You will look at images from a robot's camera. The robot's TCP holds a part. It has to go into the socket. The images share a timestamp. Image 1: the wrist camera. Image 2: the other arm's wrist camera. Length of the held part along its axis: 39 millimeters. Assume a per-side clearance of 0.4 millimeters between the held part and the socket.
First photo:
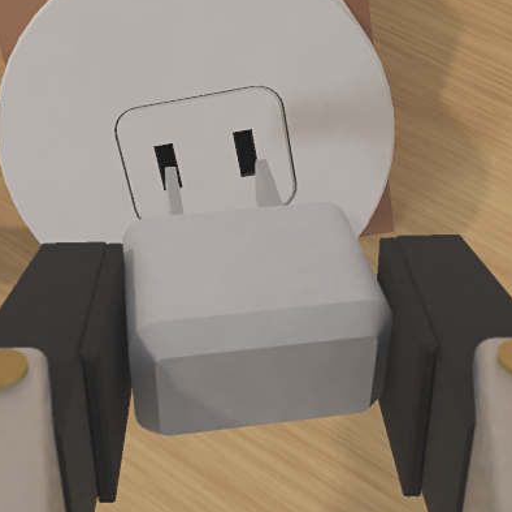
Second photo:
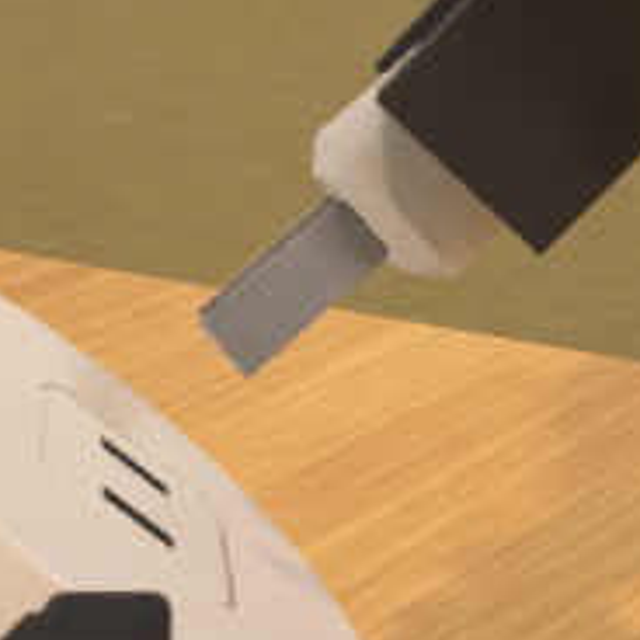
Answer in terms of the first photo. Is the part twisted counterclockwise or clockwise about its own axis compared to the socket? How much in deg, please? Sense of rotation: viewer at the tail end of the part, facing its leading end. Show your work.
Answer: Across its leading end, its midline runs from (165, 185) to (265, 176)
Matched to the socket, that would run from (166, 192) to (264, 169)
So it's rolled about 9° clockwise
So: Clockwise, 9°

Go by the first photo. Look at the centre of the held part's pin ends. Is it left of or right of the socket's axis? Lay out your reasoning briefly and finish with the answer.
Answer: Leading end at (215, 181), socket at (207, 160)
Gap along the axis ≈ 14.7 mm
Pushed straight in, it lands at (216, 142)
Its miss has a component of 8.8 px right
Scale that way ≈ 6.3 px/mm
Offset = 8.8 / 6.3 = 1.4 mm
So: Right

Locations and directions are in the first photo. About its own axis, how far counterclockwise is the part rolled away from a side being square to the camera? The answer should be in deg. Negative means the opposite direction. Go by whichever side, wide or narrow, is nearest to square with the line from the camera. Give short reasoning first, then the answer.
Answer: Across its leading end, its midline runs from (165, 185) to (265, 176)
Square to the camera, that would run from (167, 193) to (264, 168)
So it's rolled about 11° clockwise
So: -11

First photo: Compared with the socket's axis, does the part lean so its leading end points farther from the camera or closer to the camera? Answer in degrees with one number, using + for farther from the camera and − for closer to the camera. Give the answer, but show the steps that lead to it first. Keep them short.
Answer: Leading end at (215, 181)
30 mm back along its center line: (251, 325)
If it were straight, that would be at (213, 297)
The difference has a component of 29.1 px farther from the camera
At about 7.83 px/mm, that's 29.1 / 7.83 = 3.7 mm
Its tail end leans asin(3.7 / 30) = 7° that way, so its leading end points closer to the camera
So: -7

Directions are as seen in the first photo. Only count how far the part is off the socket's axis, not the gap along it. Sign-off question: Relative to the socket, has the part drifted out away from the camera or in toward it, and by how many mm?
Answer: In toward the camera, 3.1 mm

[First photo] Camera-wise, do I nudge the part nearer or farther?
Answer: farther
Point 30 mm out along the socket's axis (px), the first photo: (202, 254)
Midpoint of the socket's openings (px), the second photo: (136, 491)
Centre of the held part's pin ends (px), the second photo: (219, 345)
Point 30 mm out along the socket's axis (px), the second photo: (360, 242)
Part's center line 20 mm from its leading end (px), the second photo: (389, 196)
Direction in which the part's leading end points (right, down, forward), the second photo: [-0.75, 0.66, 0.00]
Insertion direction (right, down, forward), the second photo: [-0.67, 0.73, 0.15]
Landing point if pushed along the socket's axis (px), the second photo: (112, 465)

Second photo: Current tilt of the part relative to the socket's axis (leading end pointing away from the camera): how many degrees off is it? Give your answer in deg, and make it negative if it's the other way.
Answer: -8

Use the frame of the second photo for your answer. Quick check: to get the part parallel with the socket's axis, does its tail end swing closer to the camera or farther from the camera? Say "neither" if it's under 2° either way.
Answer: Closer
